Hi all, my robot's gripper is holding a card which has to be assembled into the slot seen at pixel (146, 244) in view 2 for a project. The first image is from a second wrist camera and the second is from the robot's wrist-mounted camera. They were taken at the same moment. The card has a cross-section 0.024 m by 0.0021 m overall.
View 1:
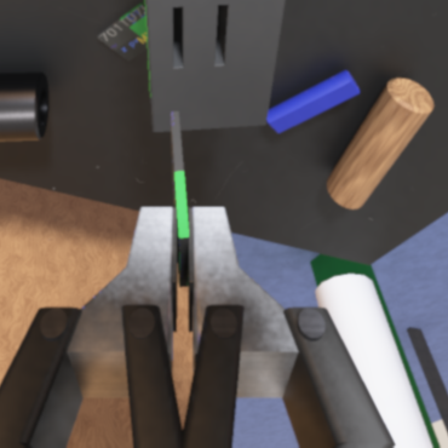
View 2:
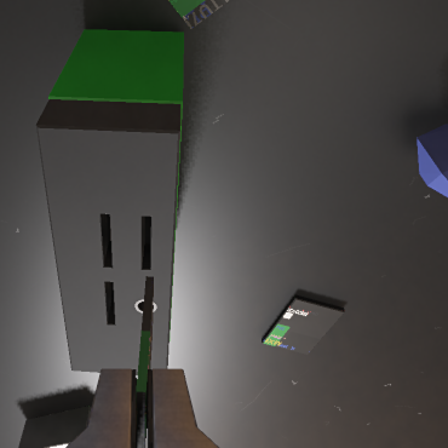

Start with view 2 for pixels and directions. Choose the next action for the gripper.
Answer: Shift the card 2.7 mm to the left and 8.0 mm further from the camera. Then guide it straight in.
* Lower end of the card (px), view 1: (175, 139)
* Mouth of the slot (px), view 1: (178, 39)
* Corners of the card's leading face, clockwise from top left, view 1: (170, 111), (178, 110), (179, 164), (171, 165)
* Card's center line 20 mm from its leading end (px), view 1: (180, 210)
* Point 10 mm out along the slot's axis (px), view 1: (180, 61)
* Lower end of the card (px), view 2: (149, 306)
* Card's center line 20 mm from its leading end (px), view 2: (144, 372)
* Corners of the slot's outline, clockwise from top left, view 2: (141, 216), (151, 217), (150, 269), (141, 269)
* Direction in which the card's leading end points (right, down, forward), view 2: [0.07, -0.53, 0.84]
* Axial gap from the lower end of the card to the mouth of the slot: 32.0 mm
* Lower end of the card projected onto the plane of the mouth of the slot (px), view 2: (155, 227)
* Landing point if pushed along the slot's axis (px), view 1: (168, 57)
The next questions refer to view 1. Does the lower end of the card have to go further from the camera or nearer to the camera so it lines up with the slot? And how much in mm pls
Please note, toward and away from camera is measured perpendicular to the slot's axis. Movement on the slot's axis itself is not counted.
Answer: 7.6 mm nearer
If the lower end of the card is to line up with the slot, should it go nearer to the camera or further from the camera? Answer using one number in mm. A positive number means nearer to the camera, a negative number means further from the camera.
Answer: 7.6
